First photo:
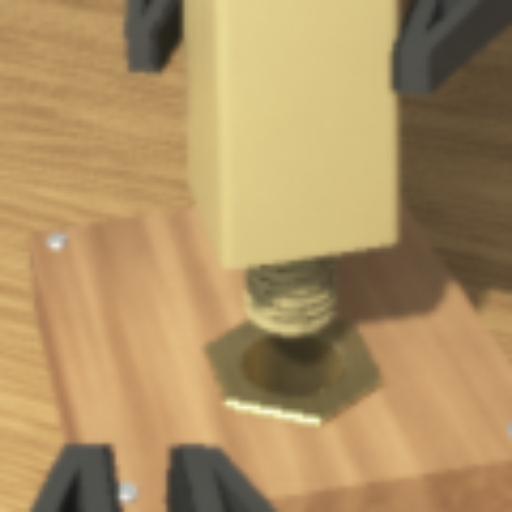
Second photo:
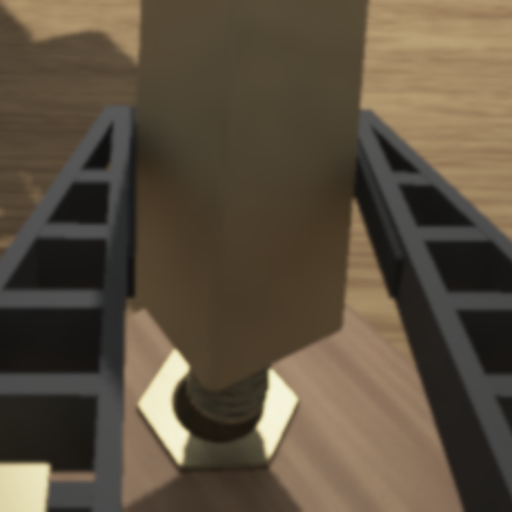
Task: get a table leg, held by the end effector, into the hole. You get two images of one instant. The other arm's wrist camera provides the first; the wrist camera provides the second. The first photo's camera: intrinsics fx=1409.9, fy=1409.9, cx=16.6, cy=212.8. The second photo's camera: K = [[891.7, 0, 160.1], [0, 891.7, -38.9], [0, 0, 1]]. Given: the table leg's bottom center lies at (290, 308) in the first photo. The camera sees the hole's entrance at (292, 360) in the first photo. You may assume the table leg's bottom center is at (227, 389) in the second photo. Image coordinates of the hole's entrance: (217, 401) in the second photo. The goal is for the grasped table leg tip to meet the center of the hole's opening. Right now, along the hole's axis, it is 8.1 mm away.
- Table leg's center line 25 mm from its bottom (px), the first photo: (288, 189)
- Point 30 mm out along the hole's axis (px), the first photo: (296, 220)
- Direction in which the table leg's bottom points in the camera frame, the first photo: [0.12, 0.83, 0.55]
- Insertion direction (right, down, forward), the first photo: [0.09, 0.83, 0.56]
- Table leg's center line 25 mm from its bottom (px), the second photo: (234, 286)
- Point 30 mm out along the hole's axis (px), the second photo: (219, 283)
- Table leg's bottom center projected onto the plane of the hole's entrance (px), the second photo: (227, 419)
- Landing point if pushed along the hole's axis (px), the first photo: (289, 344)
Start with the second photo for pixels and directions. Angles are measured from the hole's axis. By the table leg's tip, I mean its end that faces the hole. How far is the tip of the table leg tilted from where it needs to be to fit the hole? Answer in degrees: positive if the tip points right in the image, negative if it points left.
-2°
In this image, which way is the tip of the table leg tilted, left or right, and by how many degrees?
Left, 2 degrees
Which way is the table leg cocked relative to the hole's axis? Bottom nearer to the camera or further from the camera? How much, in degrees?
0 degrees
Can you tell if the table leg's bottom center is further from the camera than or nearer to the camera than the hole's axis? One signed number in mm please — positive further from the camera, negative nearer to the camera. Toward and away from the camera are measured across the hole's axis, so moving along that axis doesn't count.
-4
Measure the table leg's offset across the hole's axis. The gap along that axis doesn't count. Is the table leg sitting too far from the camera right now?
No
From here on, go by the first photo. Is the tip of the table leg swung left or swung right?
It's swung right.
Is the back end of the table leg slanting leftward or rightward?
It slants leftward.
